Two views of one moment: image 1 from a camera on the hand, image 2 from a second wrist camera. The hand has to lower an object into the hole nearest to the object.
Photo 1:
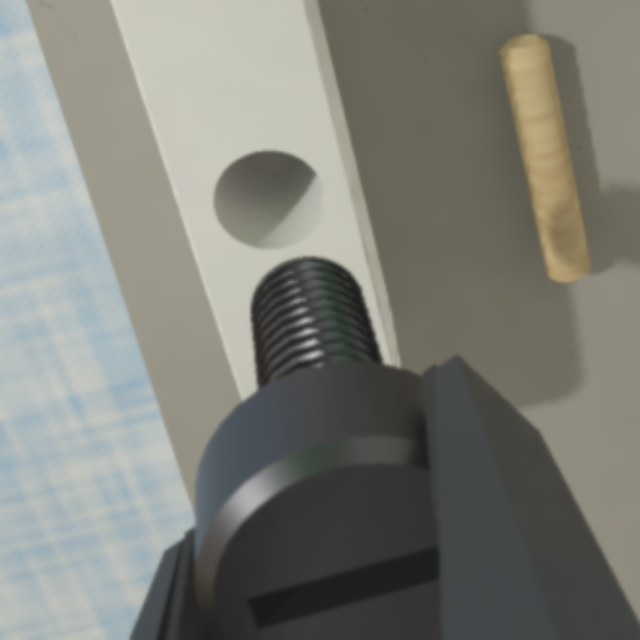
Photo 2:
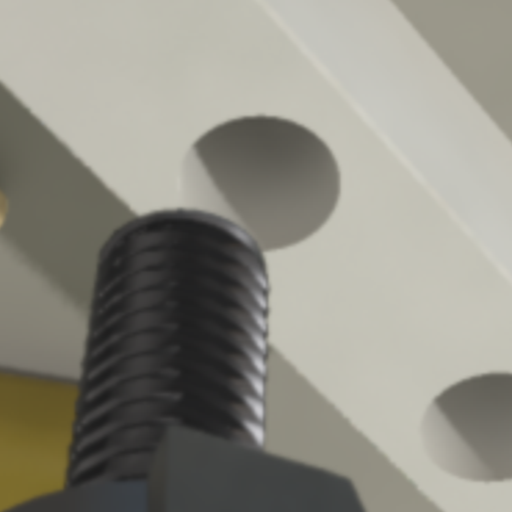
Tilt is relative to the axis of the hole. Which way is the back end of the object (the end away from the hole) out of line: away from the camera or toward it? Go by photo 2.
Away from the camera
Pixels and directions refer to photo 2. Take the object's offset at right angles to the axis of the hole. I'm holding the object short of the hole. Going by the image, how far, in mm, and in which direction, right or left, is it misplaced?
9.0 mm, left
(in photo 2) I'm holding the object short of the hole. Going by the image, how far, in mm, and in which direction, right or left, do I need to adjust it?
9.0 mm, right
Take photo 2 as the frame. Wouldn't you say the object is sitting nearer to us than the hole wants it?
Yes
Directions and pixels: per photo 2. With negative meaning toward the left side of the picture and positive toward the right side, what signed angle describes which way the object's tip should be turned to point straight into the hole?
-2°
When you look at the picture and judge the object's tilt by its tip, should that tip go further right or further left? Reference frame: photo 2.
The tip should go further left.
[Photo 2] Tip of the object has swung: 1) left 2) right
2
